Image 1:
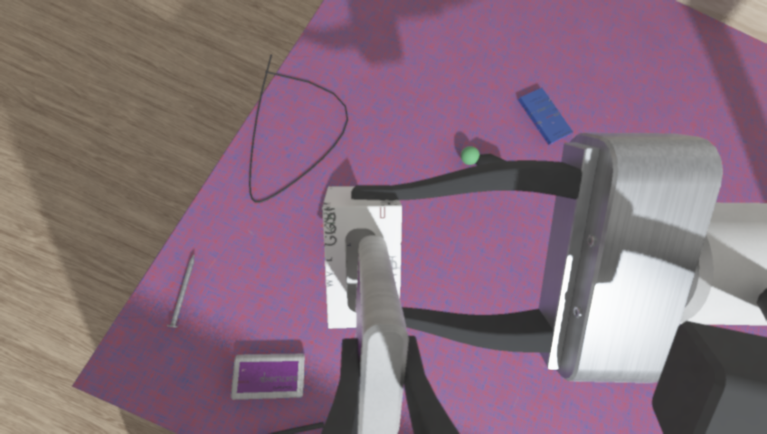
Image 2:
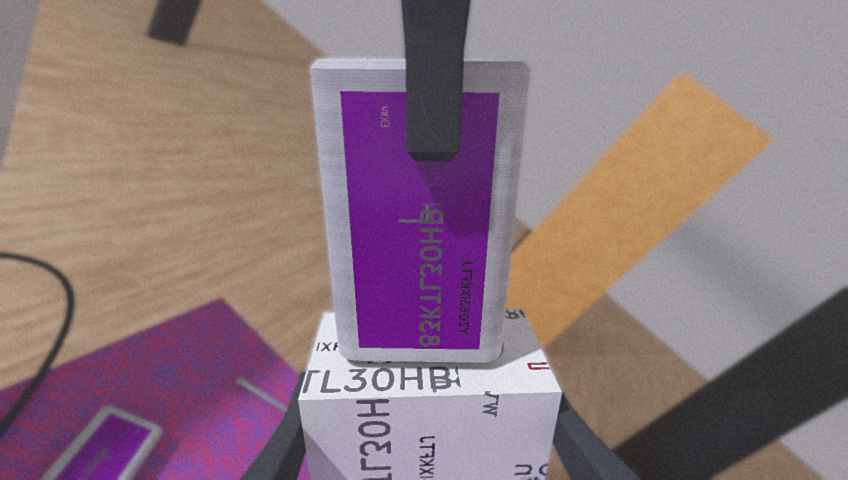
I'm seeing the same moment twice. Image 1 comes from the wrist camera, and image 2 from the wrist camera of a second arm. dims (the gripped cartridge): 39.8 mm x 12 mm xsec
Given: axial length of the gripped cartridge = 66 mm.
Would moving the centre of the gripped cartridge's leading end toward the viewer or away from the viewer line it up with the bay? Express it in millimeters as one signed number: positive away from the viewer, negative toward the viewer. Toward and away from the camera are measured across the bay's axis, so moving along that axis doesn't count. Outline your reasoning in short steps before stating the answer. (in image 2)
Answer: Image 2: leading end at [419, 348], bay at [424, 344]
Image 1: leading end at [370, 276], bay at [361, 272]
Let g be the gap along the axis, d the offset away from image 2's camera, and s the offset to the right in image 2
s ≈ -1.1 mm
In image 2 it looks -1.1 mm out along the axis: 0.78 g + 0.62 d = -1.1
In image 1 it looks 4.1 mm across the axis (right is positive): -1.0 d + 0.07 s = 4.1
Solving: g = 1.9 mm, d = -4.2 mm
Answer: 4.2
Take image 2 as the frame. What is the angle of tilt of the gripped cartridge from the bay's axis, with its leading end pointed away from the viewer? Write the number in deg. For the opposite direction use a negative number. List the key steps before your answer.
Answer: Leading end at [419, 348]
30 mm back along its center line: [419, 239]
If it were straight, that would be at [420, 239]
The difference has a component of 0.3 px toward the viewer
At about 1.88 px/mm, that's 0.3 / 1.88 = 0.2 mm
Its tail end leans asin(0.2 / 30) = 0° that way
Answer: 0
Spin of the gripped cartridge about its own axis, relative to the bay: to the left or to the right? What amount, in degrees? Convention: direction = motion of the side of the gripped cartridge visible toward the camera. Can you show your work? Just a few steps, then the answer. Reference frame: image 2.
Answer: Across its leading end, its midline runs from [345, 347] to [494, 350]
Matched to the bay, that would run from [344, 350] to [493, 346]
So it's rolled about 4° to the left
Answer: 4 deg left
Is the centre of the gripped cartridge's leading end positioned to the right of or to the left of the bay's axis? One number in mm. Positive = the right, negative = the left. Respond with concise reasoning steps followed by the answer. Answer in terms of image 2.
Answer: Leading end at [419, 348], bay at [424, 344]
Gap along the axis ≈ 1.8 mm
Pushed straight in, it lands at [419, 354]
Its miss has a component of 4.4 px to the left
Scale that way ≈ 3.91 px/mm
Offset = 4.4 / 3.91 = 1.1 mm
Answer: -1.1
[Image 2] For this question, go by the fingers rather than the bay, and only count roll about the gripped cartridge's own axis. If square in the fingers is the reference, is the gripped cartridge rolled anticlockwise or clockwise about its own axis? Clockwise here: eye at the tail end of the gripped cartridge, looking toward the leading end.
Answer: Clockwise
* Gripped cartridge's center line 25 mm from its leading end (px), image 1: [374, 307]
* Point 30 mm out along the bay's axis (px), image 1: [362, 309]
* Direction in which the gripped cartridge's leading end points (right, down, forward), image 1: [-0.08, -0.31, 0.95]
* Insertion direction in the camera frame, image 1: [-0.07, -0.31, 0.95]
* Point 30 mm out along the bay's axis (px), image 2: [425, 239]
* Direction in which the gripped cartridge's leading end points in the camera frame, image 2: [-0.01, 0.91, 0.42]
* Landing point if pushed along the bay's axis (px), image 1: [370, 274]
